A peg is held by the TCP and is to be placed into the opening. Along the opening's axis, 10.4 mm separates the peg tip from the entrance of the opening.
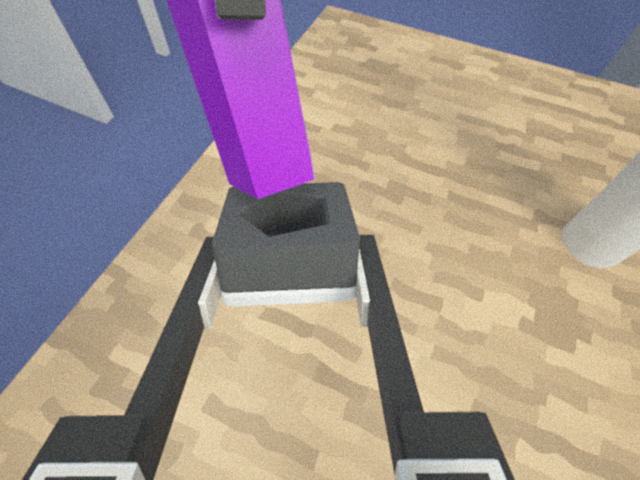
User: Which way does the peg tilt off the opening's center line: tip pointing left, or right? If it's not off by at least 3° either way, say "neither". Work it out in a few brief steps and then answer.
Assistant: Tip at (275, 175)
30 mm back along its center line: (249, 77)
If it were straight, that would be at (267, 74)
The difference has a component of 18.4 px left
At about 3.62 px/mm, that's 18.4 / 3.62 = 5.1 mm
Its back end leans asin(5.1 / 30) = 10° that way, so its tip points right
=> Right
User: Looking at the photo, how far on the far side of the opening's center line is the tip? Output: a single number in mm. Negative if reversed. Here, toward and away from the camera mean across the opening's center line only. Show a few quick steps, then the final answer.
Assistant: Tip at (275, 175), opening at (286, 210)
Gap along the axis ≈ 10.4 mm
Pushed straight in, it lands at (277, 203)
Its miss has a component of 6.9 px away from the camera
Scale that way ≈ 1.42 px/mm
Offset = 6.9 / 1.42 = 4.9 mm
=> +4.9
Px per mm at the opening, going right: 3.1
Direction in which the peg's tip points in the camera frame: [0.18, 0.81, 0.55]
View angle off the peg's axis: 67°
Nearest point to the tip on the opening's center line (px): (284, 180)
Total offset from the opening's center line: 5.7 mm
